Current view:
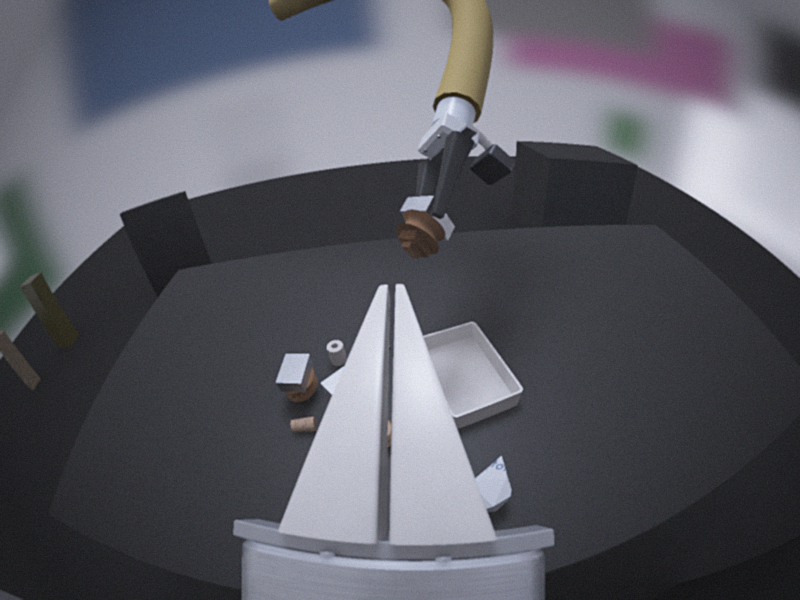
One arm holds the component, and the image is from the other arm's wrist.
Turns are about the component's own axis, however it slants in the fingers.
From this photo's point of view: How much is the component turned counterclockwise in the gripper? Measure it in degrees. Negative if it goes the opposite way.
-28
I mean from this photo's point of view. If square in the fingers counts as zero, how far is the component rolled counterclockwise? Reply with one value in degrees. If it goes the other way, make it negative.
-28
